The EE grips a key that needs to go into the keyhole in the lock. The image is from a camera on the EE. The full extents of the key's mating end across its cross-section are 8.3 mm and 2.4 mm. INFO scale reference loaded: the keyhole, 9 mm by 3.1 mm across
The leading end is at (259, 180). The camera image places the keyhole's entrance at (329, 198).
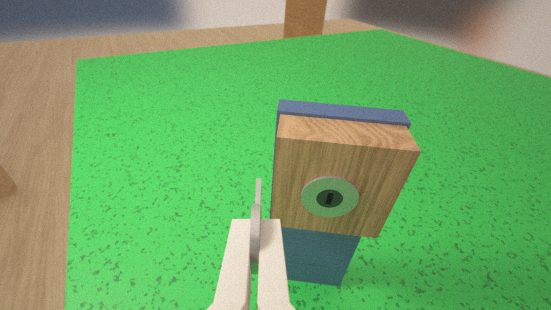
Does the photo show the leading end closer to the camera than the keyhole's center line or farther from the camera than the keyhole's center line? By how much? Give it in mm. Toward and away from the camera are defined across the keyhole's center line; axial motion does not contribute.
19 mm closer
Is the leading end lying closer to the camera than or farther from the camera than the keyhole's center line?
Closer
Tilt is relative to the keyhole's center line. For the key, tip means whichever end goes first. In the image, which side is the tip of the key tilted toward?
Left
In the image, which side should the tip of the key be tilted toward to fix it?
Right
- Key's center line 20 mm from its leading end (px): (257, 212)
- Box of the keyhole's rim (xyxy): [325, 192, 333, 204]
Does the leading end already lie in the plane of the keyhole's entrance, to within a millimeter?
No
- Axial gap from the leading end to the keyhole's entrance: 8 mm
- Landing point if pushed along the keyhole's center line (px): (261, 169)
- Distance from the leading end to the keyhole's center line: 41 mm
